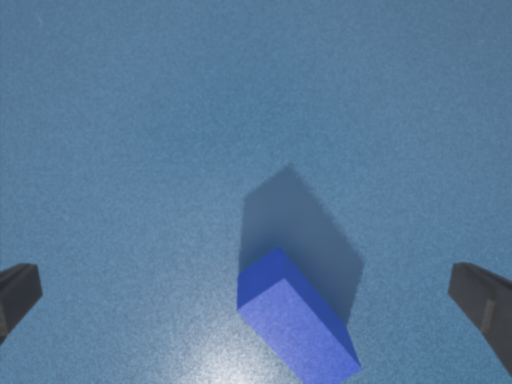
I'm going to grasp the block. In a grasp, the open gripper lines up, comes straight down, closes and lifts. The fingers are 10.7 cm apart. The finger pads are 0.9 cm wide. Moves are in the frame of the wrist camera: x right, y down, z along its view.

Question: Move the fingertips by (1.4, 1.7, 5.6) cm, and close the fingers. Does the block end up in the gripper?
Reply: Yes.

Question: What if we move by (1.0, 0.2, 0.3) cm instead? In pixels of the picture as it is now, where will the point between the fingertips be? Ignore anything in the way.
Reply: (286, 284)

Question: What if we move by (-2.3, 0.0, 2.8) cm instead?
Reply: (179, 259)

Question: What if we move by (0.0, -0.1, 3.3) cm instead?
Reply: (249, 253)

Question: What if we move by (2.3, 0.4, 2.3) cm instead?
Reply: (320, 276)
